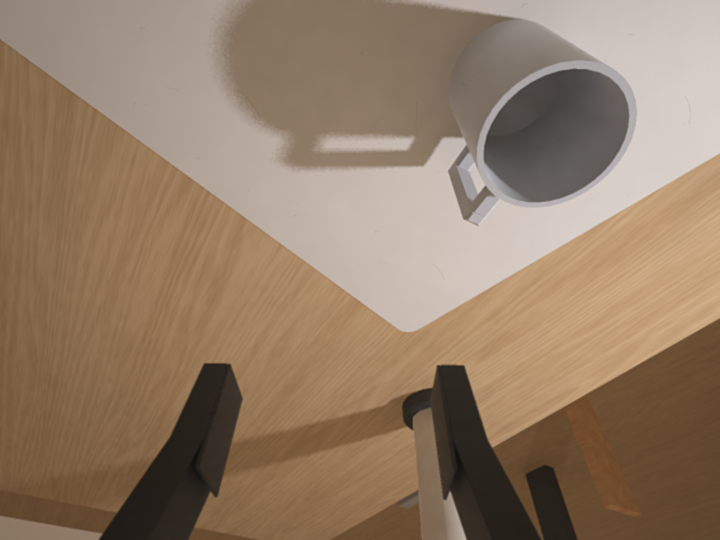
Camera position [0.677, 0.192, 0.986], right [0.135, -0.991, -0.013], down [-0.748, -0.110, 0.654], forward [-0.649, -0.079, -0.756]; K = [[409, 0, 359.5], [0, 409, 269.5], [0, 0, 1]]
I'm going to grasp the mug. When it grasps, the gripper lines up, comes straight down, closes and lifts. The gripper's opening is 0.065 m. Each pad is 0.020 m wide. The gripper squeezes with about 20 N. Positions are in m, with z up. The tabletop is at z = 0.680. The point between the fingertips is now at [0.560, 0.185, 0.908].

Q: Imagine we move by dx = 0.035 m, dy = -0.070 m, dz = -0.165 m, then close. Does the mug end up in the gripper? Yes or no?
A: Yes

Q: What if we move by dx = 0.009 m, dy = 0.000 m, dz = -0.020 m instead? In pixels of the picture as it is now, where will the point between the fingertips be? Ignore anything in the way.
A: [340, 319]

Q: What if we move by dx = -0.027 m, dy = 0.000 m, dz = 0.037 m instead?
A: [319, 536]

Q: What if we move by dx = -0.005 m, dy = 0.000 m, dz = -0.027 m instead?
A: [337, 328]

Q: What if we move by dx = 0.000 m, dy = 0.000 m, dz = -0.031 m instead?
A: [339, 313]

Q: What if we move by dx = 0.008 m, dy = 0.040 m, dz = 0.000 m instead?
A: [208, 356]

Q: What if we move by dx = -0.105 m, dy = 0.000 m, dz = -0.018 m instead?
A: [318, 465]

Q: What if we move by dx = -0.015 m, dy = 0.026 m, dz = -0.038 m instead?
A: [276, 321]

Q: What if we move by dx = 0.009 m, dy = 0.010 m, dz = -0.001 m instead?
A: [307, 359]
